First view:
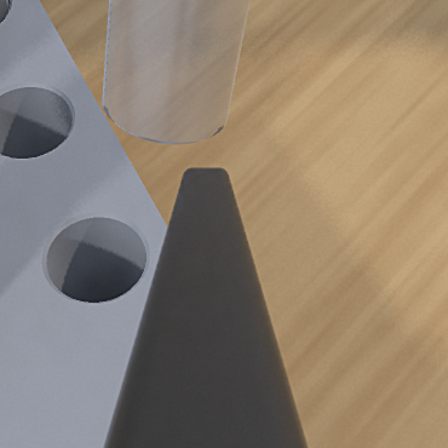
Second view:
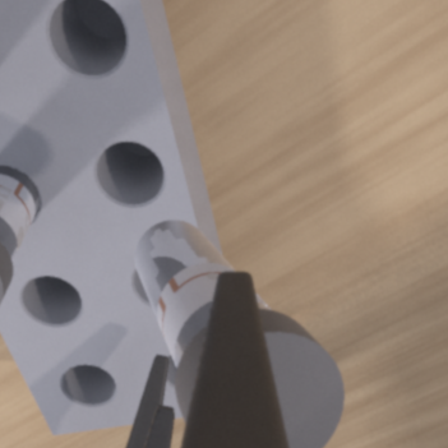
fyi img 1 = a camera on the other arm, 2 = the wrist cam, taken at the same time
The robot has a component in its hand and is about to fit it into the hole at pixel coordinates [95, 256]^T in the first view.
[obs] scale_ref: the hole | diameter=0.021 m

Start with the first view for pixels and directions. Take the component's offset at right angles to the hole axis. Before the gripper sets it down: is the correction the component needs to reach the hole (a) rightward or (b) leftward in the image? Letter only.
b

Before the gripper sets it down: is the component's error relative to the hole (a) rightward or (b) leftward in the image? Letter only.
a

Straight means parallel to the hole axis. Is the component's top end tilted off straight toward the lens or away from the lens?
Away from the lens, 17 degrees.

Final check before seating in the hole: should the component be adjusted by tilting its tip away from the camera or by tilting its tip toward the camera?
It should be adjusted by tilting its tip 17° away from the camera.

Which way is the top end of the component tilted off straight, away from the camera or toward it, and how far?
Away from the camera, 17 degrees

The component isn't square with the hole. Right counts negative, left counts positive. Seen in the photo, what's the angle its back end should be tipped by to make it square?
12°

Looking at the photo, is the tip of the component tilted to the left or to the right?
To the left.
